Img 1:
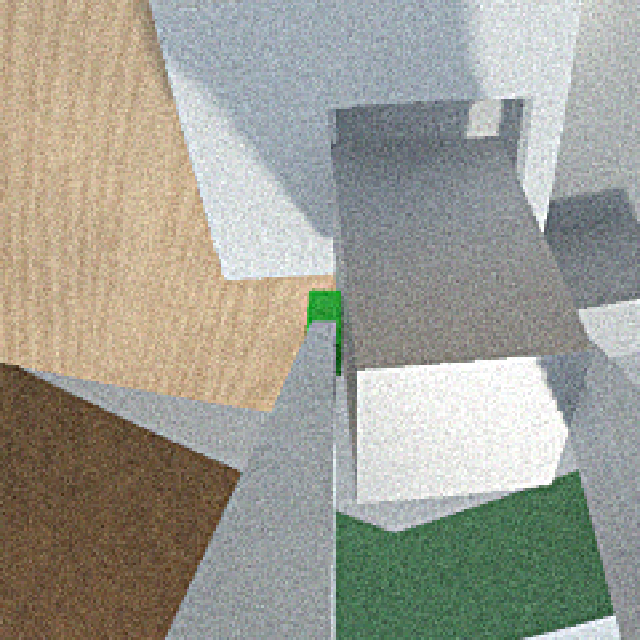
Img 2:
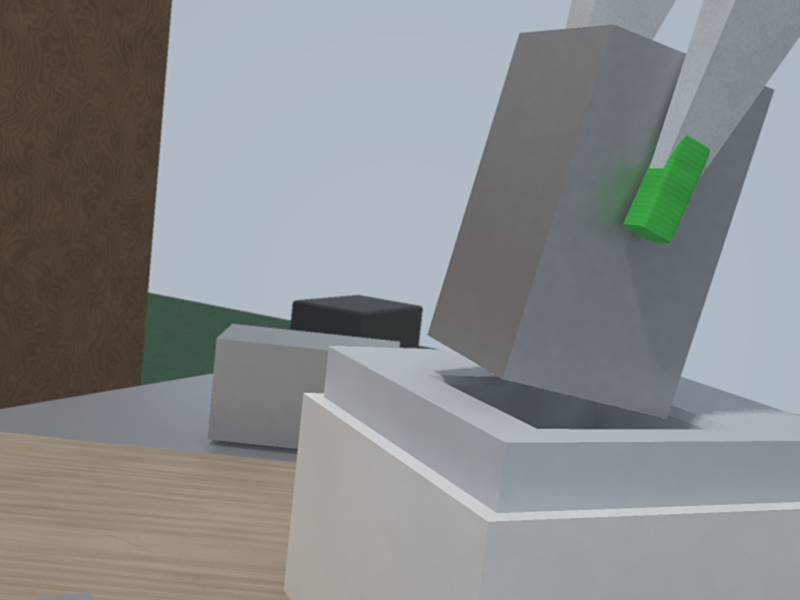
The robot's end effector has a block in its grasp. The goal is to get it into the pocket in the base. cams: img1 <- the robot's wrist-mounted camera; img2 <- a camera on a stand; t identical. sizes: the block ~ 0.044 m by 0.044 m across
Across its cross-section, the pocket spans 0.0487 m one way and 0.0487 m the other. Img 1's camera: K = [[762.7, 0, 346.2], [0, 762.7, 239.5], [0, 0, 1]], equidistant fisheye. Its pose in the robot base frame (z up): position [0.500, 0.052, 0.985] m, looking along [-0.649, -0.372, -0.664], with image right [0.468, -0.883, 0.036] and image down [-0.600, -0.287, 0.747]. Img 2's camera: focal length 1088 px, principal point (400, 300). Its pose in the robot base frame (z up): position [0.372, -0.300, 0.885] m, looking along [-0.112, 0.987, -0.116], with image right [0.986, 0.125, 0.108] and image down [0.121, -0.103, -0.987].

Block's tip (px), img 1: (412, 208)
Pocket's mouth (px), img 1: (430, 176)
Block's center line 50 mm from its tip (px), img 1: (444, 337)
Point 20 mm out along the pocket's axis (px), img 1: (439, 230)
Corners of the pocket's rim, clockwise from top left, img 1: (335, 113), (526, 102), (509, 230), (346, 241)
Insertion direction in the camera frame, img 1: [-0.04, -0.75, 0.66]
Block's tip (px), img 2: (541, 375)
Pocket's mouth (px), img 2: (574, 400)
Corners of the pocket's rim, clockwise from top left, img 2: (438, 377), (600, 380), (722, 427), (540, 426)
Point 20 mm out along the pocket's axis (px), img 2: (585, 318)
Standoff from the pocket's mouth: 5 mm
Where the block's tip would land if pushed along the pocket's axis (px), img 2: (539, 395)
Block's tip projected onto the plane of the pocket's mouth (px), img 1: (411, 195)
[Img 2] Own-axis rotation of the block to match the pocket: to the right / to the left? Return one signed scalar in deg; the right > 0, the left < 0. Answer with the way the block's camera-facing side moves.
3
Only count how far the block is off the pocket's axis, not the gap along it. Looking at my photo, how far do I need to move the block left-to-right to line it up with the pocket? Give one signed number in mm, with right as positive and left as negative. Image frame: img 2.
+8 mm
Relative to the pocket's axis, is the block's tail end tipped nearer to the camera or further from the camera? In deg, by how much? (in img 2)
Further, 3°
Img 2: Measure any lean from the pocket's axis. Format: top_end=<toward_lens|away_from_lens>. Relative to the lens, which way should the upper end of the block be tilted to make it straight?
top_end=toward_lens
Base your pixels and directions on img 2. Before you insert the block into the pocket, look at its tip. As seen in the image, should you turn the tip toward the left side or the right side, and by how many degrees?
The right side, 10 degrees
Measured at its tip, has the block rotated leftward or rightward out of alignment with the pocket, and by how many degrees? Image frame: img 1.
Leftward, 4°
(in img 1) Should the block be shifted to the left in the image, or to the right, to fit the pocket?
It should be shifted to the right.
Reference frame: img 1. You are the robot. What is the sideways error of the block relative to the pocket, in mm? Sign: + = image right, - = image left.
-6 mm
